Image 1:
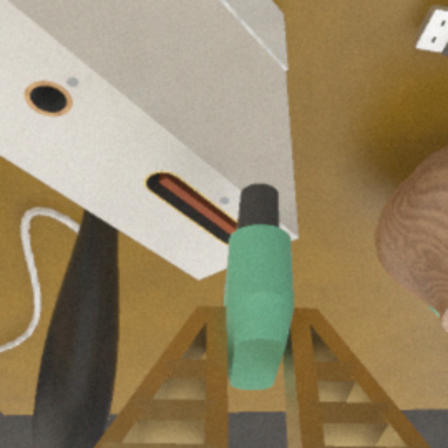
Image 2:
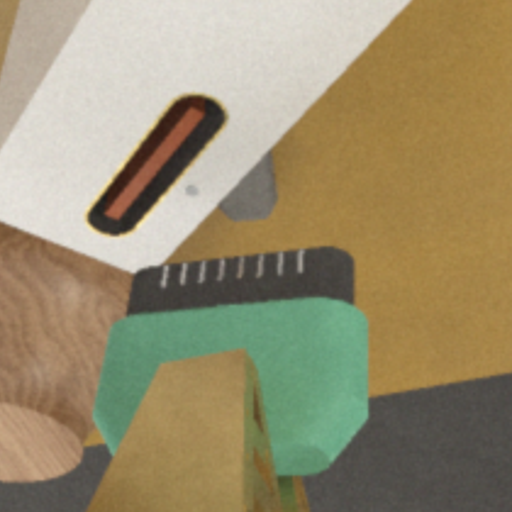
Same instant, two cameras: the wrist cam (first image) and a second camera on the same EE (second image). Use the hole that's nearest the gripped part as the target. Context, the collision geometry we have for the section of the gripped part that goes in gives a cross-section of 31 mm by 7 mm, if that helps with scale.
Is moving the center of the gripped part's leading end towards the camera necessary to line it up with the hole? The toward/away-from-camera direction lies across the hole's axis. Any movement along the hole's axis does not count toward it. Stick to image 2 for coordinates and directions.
yes
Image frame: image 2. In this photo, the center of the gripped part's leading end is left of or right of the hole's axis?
right
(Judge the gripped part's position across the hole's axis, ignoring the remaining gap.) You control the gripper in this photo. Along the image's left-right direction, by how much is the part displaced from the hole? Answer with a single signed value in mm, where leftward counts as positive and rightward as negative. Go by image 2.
-12.9 mm
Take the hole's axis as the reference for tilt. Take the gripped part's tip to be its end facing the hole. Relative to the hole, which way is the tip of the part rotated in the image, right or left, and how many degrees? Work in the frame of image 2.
Right, 4 degrees
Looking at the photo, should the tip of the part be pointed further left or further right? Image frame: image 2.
It should be pointed further left.
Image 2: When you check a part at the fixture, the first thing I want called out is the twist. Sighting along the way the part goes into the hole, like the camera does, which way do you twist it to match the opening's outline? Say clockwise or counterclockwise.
counterclockwise
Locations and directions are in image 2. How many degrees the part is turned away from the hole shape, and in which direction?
41° clockwise
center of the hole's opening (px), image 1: (201,211)
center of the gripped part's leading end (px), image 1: (254,228)
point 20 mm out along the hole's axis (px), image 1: (198,290)
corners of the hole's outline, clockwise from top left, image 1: (138,182), (165,167), (257,237), (231,248)
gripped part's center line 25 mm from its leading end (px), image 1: (255,348)
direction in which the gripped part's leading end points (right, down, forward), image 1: [0.03, -0.85, 0.52]
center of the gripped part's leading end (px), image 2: (239,271)
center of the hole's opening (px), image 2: (151,171)
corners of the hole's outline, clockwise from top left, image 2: (184,87), (235,111), (123,241), (78,223)
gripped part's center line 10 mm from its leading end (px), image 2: (233,332)
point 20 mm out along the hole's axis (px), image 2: (139,286)
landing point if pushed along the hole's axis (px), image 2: (241,208)
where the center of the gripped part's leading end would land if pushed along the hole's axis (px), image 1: (252,184)
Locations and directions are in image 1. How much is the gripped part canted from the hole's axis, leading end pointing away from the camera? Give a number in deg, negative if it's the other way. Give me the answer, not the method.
-4
